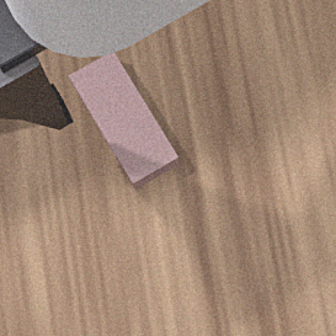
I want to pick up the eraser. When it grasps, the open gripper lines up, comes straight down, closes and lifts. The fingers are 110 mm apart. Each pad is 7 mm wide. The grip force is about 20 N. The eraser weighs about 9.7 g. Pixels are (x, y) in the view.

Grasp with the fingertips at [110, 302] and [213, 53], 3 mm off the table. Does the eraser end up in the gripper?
No.
